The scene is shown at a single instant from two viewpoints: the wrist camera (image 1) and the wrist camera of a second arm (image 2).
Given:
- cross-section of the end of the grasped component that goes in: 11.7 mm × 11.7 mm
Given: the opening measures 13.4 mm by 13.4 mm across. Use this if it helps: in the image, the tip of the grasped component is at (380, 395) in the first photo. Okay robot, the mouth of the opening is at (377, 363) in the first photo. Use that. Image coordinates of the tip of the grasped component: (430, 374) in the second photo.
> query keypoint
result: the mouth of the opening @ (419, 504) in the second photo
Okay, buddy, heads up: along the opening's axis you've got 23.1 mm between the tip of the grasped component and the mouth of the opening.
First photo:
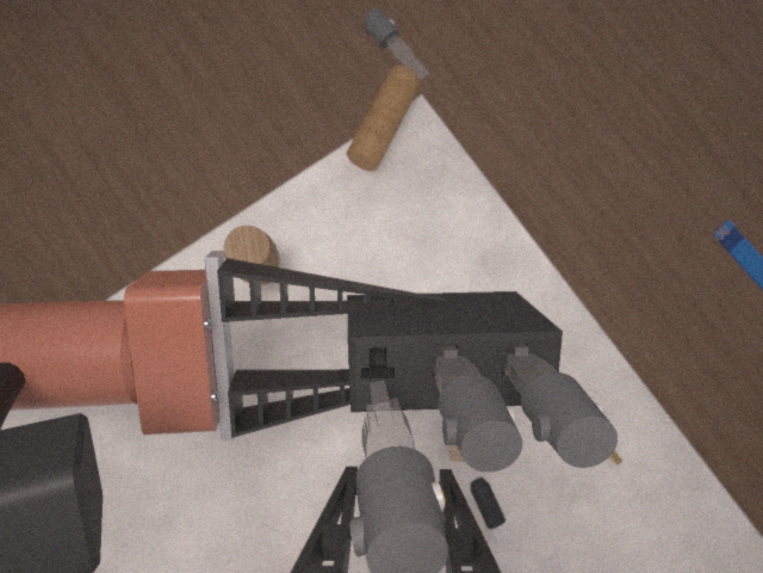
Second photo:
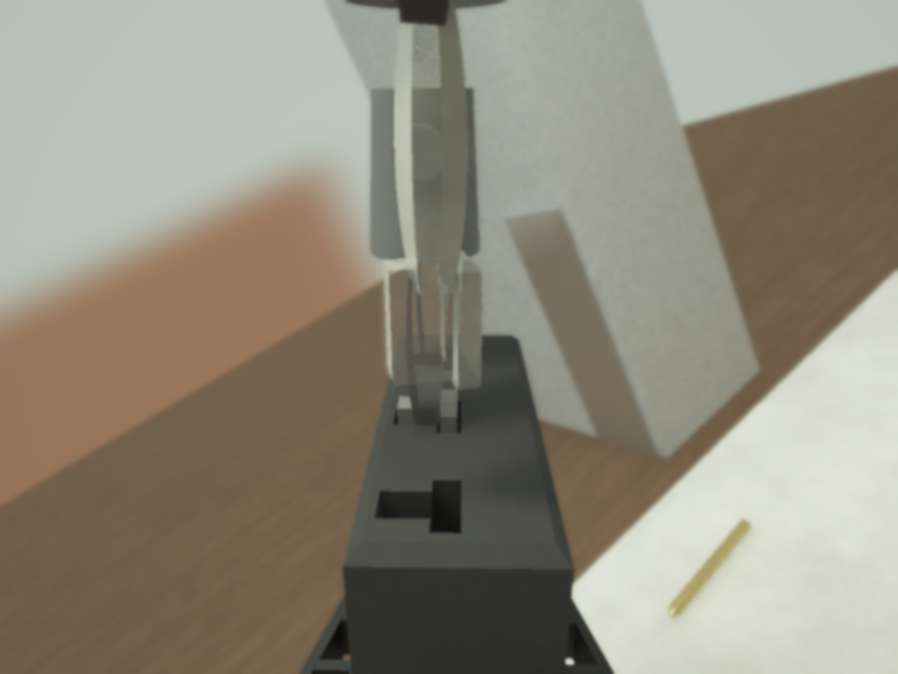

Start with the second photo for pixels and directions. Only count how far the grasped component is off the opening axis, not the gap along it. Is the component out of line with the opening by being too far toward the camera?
Yes

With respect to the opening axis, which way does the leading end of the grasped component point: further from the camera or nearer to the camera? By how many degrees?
0.1° nearer

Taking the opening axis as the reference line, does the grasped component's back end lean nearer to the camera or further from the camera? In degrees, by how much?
0.1° further

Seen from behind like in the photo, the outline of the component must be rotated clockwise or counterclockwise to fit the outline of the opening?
clockwise

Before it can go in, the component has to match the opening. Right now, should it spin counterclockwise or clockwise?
clockwise
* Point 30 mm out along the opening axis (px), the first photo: (384, 398)
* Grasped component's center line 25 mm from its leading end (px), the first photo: (386, 433)
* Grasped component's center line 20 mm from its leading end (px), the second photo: (429, 236)
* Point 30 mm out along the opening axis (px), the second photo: (414, 327)
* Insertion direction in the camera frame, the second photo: [0.01, 0.93, 0.37]
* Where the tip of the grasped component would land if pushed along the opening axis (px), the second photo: (432, 507)
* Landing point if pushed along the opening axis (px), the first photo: (375, 368)

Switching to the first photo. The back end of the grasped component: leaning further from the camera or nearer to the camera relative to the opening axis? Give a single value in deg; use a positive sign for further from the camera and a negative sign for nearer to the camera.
0.2
